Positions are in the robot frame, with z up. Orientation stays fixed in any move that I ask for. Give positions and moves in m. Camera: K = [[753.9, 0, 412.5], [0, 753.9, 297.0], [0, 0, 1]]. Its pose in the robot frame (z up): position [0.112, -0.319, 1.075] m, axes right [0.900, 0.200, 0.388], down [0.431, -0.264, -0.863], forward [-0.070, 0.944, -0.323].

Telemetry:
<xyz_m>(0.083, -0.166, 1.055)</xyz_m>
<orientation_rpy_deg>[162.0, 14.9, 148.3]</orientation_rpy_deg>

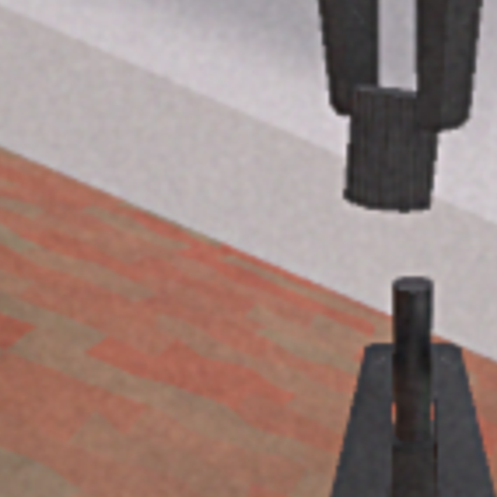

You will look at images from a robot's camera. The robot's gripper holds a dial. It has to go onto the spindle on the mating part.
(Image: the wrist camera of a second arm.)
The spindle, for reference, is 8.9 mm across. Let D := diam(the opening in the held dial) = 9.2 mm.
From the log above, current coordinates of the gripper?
(0.083, -0.166, 1.055)
